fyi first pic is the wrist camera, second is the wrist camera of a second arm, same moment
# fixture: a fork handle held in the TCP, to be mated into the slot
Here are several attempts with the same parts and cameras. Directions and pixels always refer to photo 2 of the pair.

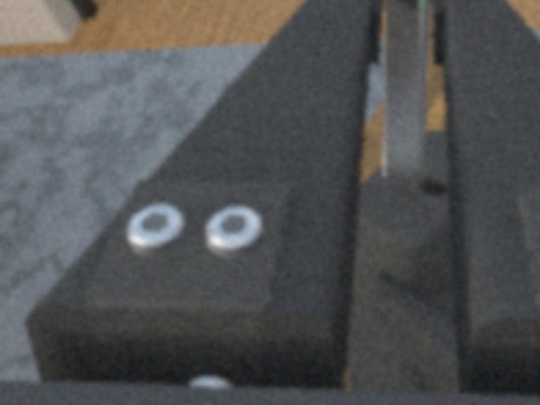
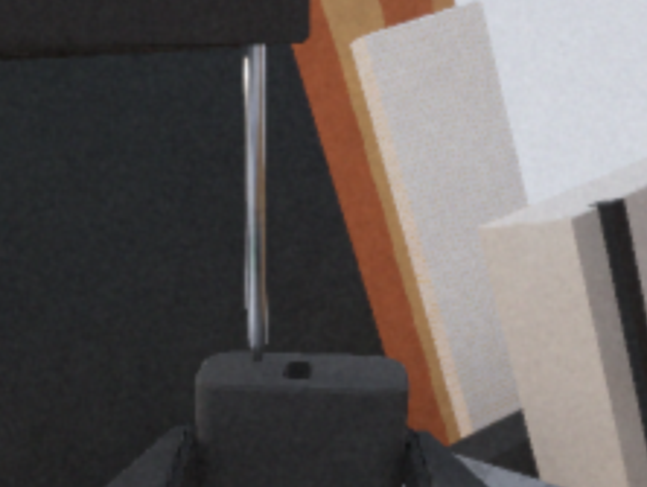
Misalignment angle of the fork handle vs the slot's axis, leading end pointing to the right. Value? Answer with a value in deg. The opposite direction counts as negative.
0

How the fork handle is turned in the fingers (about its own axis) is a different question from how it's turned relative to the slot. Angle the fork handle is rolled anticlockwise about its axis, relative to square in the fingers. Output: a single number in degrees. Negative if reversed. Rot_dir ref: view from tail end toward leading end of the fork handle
-27

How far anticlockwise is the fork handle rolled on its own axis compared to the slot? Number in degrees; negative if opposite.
9

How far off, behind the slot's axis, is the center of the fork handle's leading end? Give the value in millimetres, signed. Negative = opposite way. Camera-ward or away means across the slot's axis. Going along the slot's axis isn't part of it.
0.9

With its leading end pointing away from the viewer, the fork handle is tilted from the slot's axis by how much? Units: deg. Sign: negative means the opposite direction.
0
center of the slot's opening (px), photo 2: (298, 370)
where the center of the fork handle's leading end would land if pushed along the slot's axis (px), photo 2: (256, 368)

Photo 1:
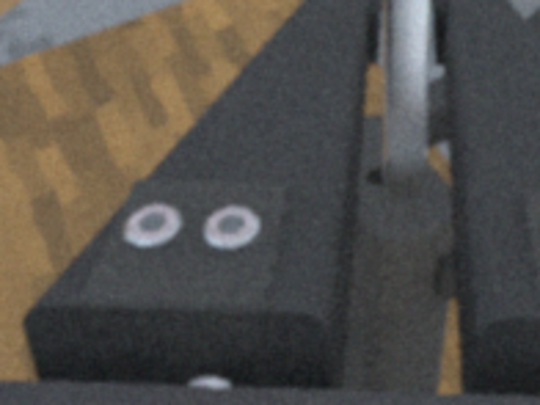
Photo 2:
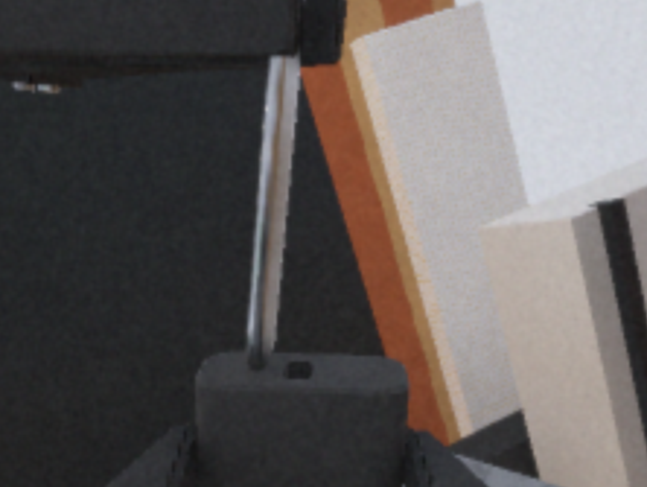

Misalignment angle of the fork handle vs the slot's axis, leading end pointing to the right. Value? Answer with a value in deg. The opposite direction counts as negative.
-5

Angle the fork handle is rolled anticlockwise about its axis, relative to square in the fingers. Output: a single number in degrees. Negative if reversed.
17

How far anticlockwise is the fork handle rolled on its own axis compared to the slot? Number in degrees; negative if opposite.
-15

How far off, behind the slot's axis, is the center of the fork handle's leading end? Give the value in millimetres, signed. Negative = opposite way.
0.8

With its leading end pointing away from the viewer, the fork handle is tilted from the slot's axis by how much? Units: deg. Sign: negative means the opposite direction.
0
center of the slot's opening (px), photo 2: (298, 370)
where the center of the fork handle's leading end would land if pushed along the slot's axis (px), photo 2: (258, 368)
